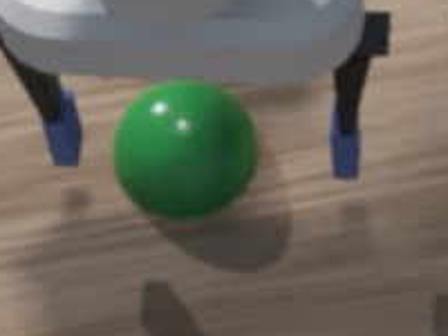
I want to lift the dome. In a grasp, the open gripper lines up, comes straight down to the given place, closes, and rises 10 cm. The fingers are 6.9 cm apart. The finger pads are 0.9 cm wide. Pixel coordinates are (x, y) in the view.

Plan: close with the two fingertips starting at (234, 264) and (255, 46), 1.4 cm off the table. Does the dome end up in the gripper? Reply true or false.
false
